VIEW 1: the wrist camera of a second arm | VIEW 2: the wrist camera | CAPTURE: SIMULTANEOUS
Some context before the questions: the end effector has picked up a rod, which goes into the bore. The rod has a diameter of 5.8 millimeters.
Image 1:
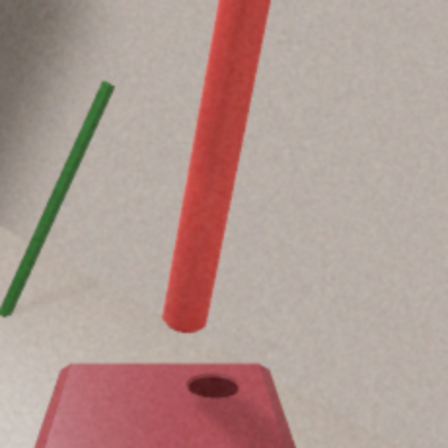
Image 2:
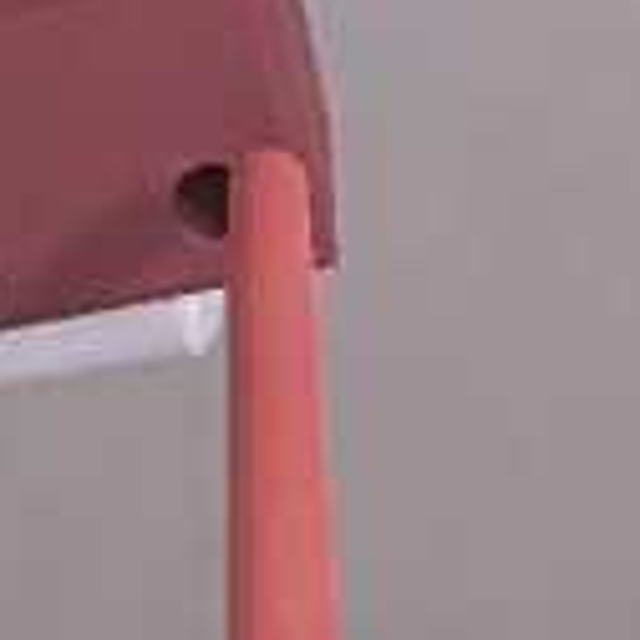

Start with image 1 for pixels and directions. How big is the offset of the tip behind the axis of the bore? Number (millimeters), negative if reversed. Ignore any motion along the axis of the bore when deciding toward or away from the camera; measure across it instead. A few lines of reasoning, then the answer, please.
Image 1: tip at (182, 327), bore at (213, 385)
Image 2: tip at (266, 176), bore at (212, 203)
Let g be the gap along the axis, d the offset away from image 1's camera, and s the offset to the right in image 1
s ≈ -3.9 mm
In image 1 it looks 7.1 mm out along the axis: 0.9 g + 0.44 d + 0.01 s = 7.1
In image 2 it looks 3.8 mm across the axis (right is positive): 0.96 d + 0.27 s = 3.8
Solving: g = 5.5 mm, d = 5.1 mm
Final answer: +5.1
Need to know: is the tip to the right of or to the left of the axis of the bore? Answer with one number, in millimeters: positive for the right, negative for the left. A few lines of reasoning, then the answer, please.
Tip at (182, 327), bore at (213, 385)
Gap along the axis ≈ 5.5 mm
Pushed straight in, it lands at (182, 367)
Its miss has a component of 31.3 px to the left
Scale that way ≈ 7.96 px/mm
Offset = 31.3 / 7.96 = 3.9 mm
Final answer: -3.9
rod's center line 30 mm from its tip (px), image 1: (228, 87)
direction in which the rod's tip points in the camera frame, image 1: [-0.17, 0.94, 0.28]
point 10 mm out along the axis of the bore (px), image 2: (206, 261)
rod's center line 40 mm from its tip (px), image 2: (279, 576)
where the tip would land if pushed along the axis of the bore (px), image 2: (267, 147)
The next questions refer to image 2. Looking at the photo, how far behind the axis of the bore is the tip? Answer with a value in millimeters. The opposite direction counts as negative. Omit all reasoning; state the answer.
-5.0
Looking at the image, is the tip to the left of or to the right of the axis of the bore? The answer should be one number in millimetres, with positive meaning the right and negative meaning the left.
+4.0
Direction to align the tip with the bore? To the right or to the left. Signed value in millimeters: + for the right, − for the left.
-4.0
